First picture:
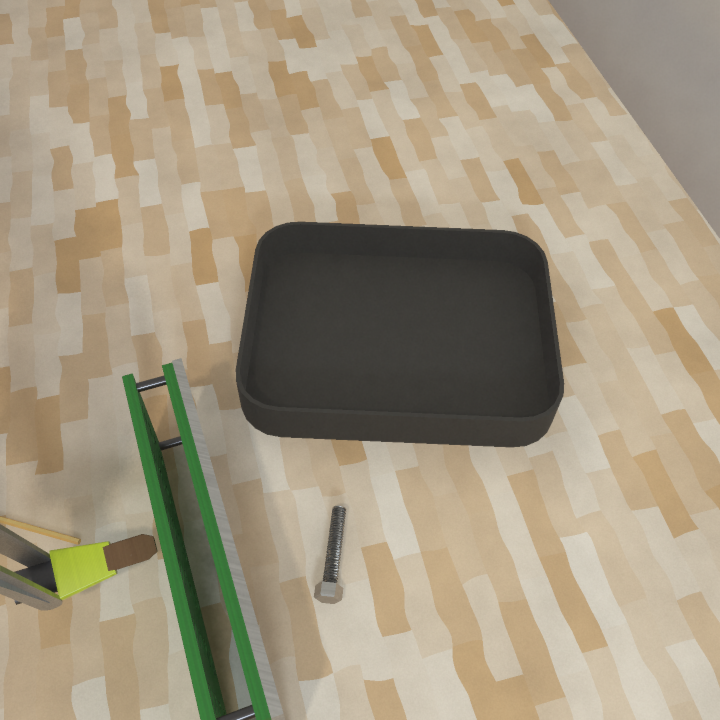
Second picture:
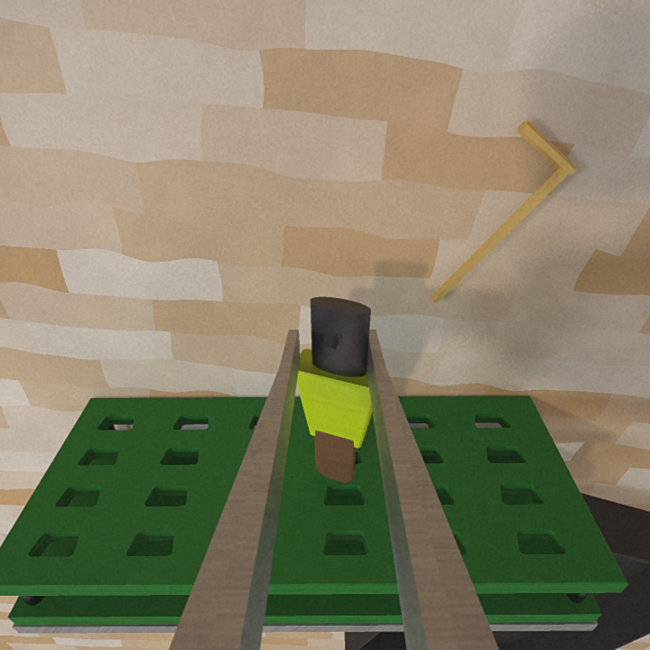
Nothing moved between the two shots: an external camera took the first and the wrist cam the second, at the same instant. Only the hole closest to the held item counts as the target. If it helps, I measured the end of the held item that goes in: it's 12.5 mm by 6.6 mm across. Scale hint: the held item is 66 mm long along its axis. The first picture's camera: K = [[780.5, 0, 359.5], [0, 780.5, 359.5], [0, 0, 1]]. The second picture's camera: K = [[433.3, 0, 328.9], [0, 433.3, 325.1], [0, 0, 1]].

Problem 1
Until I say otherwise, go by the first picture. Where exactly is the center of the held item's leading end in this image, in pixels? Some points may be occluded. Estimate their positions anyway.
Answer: (155, 544)
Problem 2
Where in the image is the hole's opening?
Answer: (163, 533)
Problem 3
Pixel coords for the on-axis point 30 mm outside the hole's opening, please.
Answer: (99, 553)
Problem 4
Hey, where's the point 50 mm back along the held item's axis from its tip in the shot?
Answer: (48, 577)
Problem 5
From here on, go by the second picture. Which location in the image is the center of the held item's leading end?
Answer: (336, 474)
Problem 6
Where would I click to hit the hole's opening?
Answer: (344, 494)
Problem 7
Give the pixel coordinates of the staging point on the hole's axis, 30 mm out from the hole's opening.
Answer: (345, 433)
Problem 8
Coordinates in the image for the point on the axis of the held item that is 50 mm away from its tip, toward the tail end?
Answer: (339, 356)
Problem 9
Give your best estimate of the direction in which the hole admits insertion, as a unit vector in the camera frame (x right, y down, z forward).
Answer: [0.01, 0.81, 0.59]
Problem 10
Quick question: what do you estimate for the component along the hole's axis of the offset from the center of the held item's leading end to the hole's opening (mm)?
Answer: 5.0 mm
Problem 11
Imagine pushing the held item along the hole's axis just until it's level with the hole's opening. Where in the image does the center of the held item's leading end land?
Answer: (336, 483)
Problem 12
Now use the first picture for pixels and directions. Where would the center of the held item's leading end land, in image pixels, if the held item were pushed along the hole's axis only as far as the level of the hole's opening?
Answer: (165, 540)
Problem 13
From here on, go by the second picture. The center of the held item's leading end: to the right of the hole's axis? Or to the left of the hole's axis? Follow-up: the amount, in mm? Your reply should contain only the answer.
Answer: Left, 2.4 mm
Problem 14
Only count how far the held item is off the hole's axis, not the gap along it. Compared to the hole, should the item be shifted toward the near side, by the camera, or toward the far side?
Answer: Toward the near side, 4.0 mm.
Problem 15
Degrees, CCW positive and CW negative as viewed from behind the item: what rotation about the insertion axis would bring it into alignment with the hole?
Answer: 19°
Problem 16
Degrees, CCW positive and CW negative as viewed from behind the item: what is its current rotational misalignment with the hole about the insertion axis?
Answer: -19°
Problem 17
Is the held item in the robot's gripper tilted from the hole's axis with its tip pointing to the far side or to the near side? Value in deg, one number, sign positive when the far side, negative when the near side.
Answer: 0
